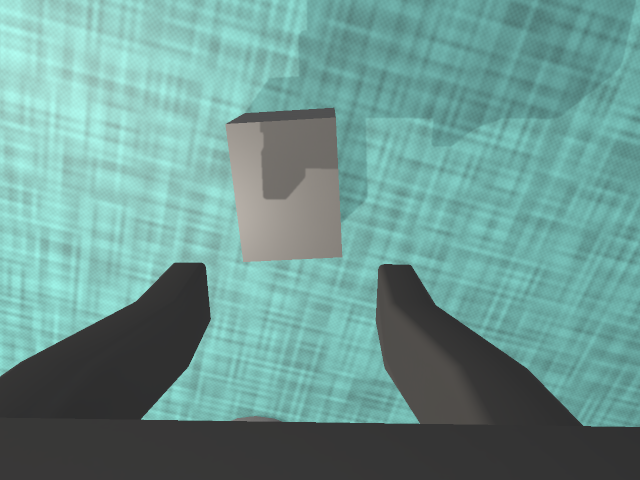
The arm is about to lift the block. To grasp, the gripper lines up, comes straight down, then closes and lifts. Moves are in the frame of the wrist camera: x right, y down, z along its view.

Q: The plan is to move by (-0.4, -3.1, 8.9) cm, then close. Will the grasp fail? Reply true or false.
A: false

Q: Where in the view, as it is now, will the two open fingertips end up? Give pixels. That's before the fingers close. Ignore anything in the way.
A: (244, 208) and (345, 208)

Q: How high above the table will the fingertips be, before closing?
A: 1.1 cm
